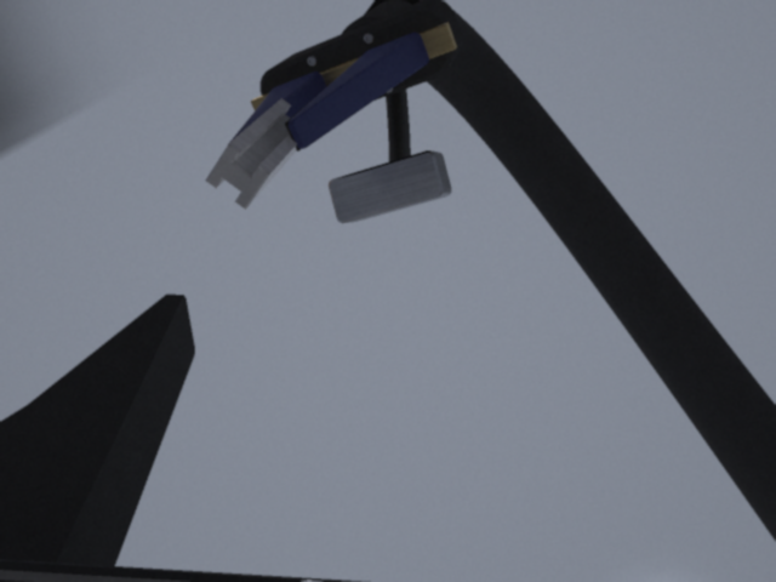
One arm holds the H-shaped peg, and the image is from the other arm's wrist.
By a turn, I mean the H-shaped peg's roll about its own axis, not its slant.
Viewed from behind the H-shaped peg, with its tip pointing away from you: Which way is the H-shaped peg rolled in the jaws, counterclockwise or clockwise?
clockwise
